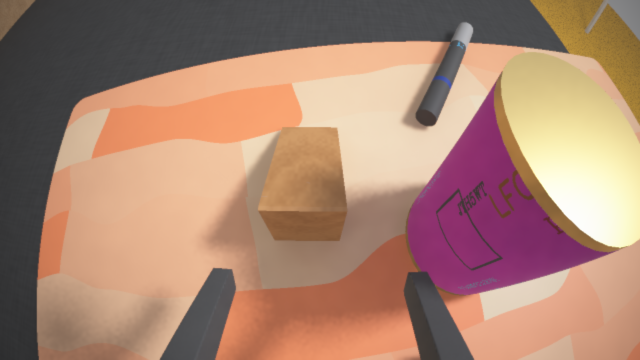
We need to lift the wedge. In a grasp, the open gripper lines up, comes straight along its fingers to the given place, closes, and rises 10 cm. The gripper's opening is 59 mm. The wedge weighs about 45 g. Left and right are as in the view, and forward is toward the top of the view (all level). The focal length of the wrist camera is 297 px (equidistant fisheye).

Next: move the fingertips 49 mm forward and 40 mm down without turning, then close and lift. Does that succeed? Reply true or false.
true

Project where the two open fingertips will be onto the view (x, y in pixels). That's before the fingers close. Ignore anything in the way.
(263, 193) and (376, 195)

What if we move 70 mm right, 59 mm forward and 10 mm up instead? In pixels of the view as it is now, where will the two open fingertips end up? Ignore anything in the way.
(422, 120) and (534, 131)

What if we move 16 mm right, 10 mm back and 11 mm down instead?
(281, 310) and (437, 307)
